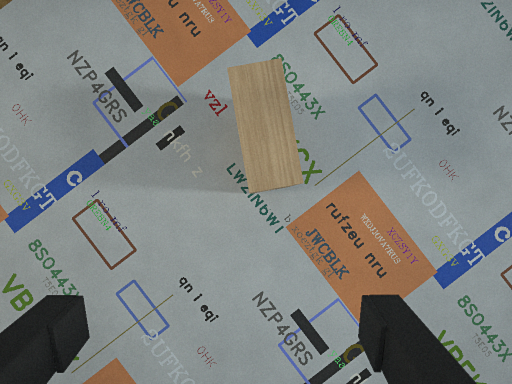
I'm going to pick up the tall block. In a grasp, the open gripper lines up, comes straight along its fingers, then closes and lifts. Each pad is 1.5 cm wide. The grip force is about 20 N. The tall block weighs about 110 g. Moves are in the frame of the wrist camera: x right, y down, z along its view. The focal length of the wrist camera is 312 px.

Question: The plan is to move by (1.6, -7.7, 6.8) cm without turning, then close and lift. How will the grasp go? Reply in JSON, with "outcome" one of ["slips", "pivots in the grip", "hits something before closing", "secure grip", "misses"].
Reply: {"outcome": "misses"}

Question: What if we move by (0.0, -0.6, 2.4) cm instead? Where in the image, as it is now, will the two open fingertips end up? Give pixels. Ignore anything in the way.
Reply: (120, 275) and (337, 275)

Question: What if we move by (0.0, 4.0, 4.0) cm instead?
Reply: (136, 371) and (329, 371)

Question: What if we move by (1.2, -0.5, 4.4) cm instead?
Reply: (166, 265) and (353, 265)

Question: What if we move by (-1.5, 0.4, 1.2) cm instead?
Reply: (61, 315) and (304, 314)

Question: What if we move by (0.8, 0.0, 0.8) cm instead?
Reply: (124, 306) and (374, 305)

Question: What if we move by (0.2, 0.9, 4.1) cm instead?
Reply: (141, 299) and (331, 299)
